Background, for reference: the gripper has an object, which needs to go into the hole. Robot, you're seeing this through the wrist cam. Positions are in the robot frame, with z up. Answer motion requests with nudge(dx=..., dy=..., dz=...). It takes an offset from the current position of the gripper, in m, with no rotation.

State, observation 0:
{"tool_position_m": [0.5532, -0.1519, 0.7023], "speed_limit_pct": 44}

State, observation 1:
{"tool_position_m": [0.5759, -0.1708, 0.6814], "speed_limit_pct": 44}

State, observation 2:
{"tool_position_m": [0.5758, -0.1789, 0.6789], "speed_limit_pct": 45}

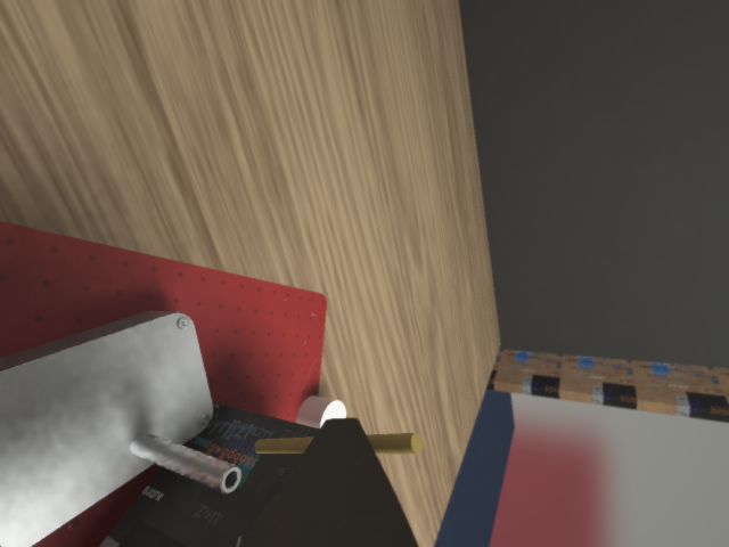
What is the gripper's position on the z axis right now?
0.6789
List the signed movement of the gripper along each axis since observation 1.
[-0.0001, -0.0081, -0.0025]
